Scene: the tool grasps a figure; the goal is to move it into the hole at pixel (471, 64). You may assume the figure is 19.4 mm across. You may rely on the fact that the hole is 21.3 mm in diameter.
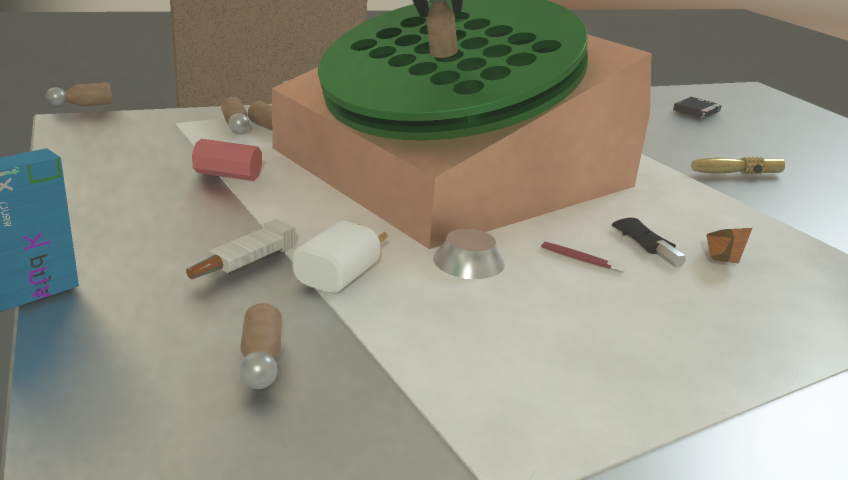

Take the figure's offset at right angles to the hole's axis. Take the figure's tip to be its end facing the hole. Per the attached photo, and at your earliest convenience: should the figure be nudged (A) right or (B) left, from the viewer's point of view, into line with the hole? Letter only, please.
A

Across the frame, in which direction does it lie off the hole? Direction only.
left

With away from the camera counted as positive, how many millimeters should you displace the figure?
-3.6 mm

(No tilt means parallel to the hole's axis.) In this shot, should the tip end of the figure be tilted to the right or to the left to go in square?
It should be tilted to the right.

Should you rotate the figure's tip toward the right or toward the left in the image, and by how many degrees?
Toward the right, 3°
